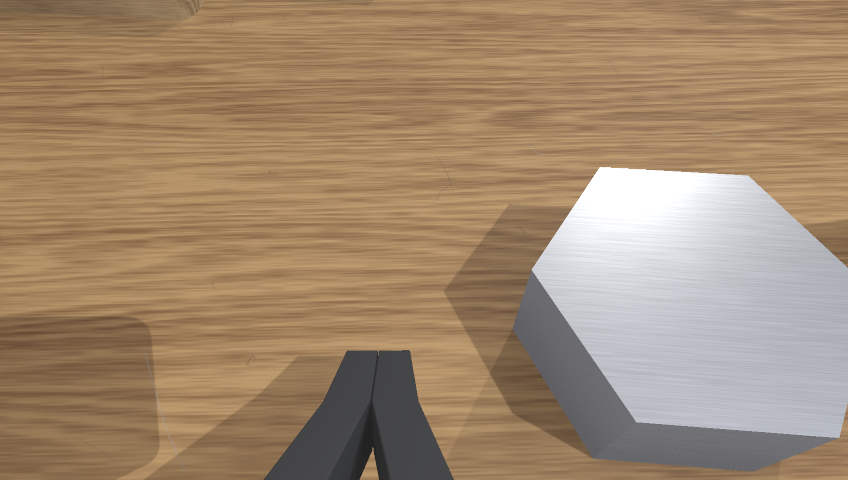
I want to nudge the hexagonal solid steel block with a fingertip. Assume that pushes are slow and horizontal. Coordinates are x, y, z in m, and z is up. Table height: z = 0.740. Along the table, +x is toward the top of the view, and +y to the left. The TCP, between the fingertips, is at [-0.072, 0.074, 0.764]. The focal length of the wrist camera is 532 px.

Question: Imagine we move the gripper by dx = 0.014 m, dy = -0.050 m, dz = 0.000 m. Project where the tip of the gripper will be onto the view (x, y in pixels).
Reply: [592, 315]

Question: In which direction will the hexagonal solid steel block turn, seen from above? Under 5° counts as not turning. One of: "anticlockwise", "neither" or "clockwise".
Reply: neither
